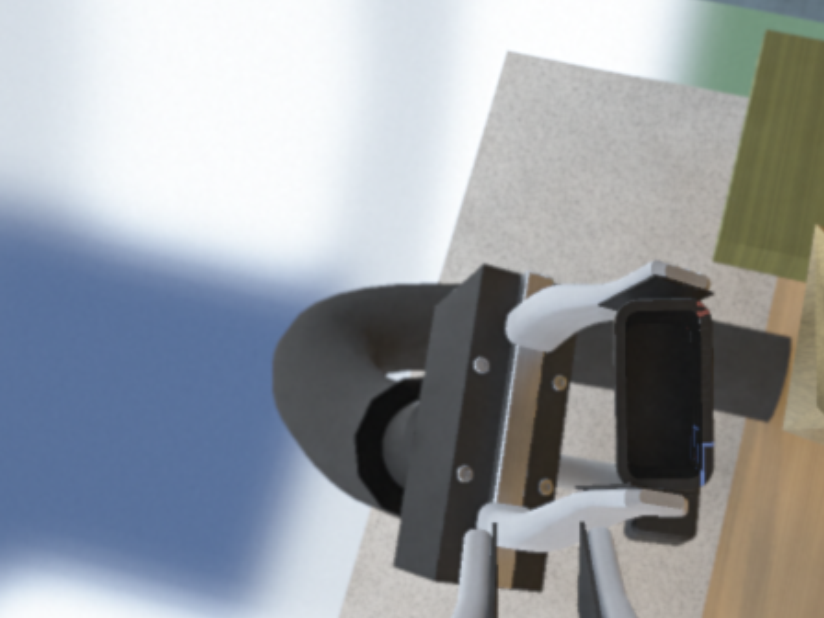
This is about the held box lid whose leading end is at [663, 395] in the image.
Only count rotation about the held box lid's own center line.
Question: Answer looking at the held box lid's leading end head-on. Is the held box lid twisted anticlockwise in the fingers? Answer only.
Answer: Yes
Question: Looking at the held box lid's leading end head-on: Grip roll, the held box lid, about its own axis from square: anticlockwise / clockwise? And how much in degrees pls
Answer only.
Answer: 8 degrees anticlockwise
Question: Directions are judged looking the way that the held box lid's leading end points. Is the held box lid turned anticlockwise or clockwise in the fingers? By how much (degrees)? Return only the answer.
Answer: 8 degrees clockwise
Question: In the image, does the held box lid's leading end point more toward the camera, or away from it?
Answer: Toward
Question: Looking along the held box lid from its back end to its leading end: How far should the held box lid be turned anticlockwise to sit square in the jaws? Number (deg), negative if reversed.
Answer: +8
